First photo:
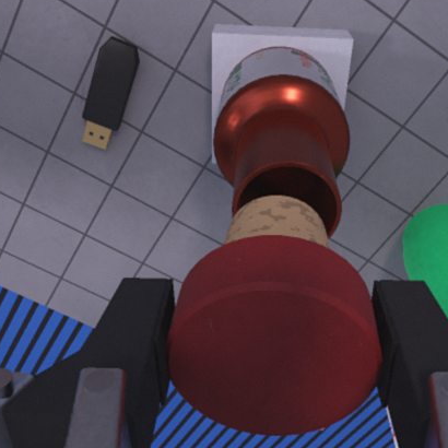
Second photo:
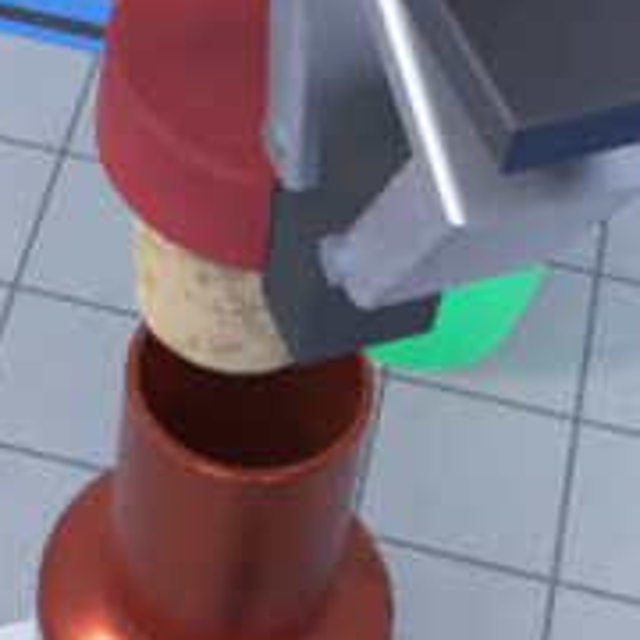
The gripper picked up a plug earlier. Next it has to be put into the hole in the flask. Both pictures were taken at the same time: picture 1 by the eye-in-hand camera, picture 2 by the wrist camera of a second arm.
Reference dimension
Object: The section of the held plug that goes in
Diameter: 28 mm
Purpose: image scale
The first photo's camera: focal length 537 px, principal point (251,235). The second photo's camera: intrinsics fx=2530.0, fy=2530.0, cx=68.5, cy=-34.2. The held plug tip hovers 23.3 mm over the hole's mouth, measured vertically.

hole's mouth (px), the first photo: (286,212)
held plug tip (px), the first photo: (276,238)
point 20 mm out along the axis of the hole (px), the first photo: (289,250)
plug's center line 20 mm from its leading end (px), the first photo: (274,289)
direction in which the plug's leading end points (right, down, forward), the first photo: [0.06, -0.55, 0.83]
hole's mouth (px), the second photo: (250,374)
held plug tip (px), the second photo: (234,289)
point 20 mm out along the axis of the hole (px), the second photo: (266,274)
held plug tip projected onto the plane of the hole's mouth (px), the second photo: (217,406)
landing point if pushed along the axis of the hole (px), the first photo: (274,194)

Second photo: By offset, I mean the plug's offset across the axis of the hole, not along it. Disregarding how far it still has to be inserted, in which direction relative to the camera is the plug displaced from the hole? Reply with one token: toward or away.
toward

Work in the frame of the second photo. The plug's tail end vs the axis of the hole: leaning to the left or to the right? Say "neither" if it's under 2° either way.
right

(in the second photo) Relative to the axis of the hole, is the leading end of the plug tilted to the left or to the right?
left

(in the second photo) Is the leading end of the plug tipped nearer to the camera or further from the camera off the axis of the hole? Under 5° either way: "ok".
ok
